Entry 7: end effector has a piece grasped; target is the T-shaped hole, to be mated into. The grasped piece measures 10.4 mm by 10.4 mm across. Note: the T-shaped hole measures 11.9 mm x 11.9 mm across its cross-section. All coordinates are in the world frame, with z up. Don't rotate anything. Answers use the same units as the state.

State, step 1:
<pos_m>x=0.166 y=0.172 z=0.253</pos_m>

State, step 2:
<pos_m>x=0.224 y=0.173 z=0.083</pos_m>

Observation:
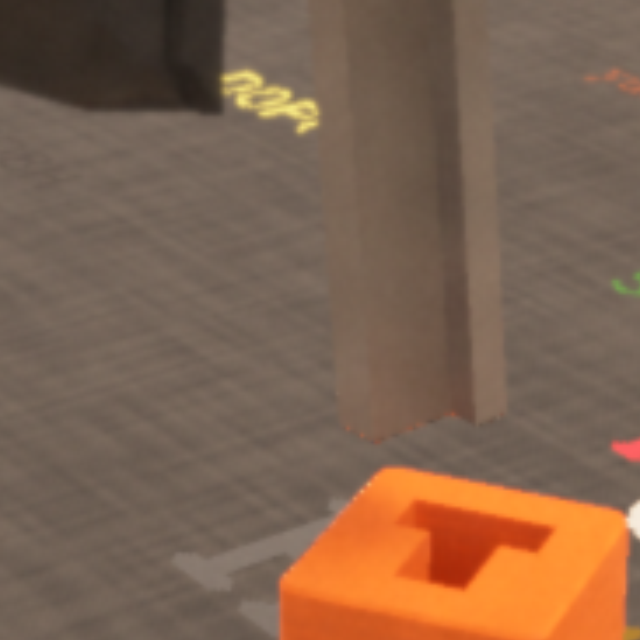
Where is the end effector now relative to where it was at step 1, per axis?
x=0.058 y=0.001 z=-0.170

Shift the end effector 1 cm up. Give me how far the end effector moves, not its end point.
x=0.000 y=0.000 z=0.010

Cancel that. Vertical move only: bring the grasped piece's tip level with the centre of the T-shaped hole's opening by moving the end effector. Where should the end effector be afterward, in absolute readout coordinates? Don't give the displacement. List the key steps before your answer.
Now at x=0.224 y=0.173 z=0.083
Move by x=0.000 y=0.000 z=-0.009
x: 0.224 + 0.000 = 0.224
y: 0.173 + 0.000 = 0.173
z: 0.083 - 0.009 = 0.074
So: x=0.224 y=0.173 z=0.074
